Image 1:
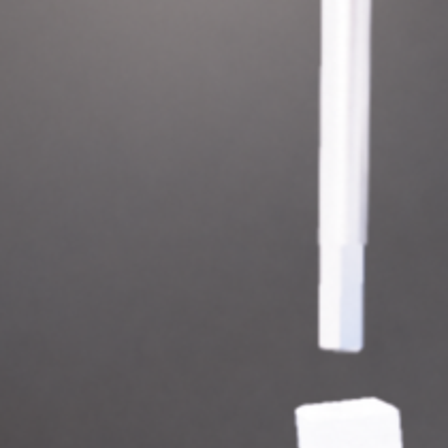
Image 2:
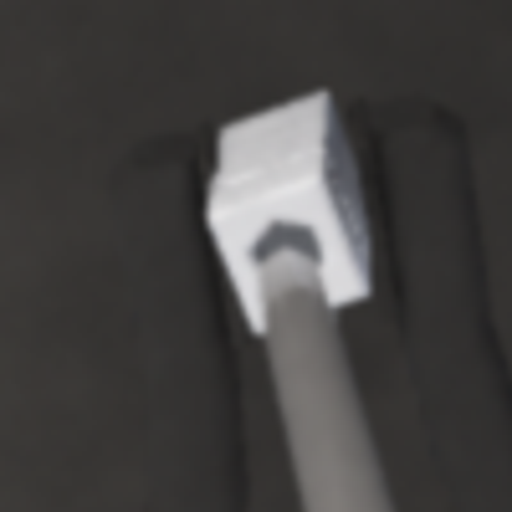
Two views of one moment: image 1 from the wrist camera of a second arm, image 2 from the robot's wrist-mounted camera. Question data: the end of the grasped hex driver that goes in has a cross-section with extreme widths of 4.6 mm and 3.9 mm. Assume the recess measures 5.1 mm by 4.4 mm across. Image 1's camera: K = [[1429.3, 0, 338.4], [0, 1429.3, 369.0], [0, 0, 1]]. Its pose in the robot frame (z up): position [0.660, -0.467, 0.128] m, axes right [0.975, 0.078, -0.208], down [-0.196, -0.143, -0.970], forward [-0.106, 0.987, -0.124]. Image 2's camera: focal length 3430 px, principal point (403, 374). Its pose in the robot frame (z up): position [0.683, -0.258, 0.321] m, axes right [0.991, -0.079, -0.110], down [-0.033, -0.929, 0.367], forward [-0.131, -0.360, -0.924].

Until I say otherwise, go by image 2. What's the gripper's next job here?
Swing the grasped hex driver's rear end 5° left and 2° farther from the camera, pivoting on its tip. Turn it 18° counterclockwise, as seen from its rear end. Then slide it straight in.
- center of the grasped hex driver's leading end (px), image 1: (341, 349)
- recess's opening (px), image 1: (345, 407)
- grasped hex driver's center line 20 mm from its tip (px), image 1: (344, 137)
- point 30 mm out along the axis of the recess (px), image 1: (317, 90)
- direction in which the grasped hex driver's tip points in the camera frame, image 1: [-0.01, 1.00, 0.08]
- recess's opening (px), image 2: (288, 256)
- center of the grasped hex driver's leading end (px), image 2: (287, 280)
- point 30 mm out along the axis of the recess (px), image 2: (274, 404)
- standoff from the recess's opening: 5.6 mm
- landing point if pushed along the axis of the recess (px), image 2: (289, 255)
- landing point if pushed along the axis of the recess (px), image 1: (346, 407)
